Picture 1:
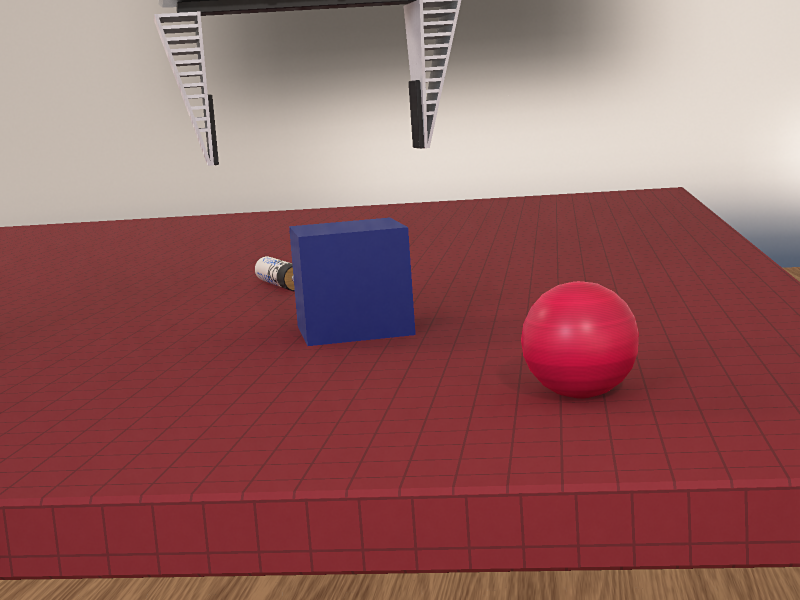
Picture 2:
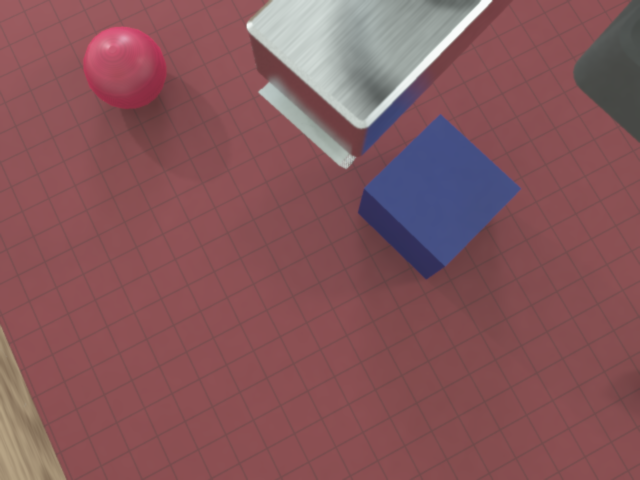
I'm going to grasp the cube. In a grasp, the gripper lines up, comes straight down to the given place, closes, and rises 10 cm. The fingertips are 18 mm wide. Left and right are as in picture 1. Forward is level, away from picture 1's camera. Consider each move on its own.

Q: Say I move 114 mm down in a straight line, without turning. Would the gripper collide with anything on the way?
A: Yes.

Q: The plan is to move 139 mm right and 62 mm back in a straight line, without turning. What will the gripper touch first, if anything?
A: Nothing

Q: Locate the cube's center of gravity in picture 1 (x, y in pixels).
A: (350, 279)

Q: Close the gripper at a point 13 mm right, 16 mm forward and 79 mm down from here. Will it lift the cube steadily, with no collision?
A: Yes

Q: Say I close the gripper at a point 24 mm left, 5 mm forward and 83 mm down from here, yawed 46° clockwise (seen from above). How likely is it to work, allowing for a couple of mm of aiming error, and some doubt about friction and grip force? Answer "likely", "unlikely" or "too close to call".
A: unlikely

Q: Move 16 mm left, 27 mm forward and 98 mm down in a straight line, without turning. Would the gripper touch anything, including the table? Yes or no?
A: Yes

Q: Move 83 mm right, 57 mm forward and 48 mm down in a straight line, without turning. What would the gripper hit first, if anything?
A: The cube

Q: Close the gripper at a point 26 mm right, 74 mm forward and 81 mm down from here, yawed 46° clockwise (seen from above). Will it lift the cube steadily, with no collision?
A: No.

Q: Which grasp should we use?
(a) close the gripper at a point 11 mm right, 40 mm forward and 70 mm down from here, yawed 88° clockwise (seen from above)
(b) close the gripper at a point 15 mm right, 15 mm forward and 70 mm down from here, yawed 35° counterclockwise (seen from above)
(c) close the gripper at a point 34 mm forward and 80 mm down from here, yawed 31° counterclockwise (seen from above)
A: (a)

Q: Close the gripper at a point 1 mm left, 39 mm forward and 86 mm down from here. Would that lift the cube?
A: Yes.

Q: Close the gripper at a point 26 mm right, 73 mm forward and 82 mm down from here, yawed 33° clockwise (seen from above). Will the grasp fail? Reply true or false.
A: true

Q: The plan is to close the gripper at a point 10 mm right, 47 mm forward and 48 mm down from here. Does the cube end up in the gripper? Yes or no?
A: Yes

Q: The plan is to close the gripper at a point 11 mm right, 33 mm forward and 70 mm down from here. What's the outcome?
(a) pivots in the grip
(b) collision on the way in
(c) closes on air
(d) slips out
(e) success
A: e

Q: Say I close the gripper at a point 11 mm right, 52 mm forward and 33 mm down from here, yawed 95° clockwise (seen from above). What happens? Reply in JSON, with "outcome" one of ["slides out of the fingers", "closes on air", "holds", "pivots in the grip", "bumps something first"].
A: {"outcome": "closes on air"}
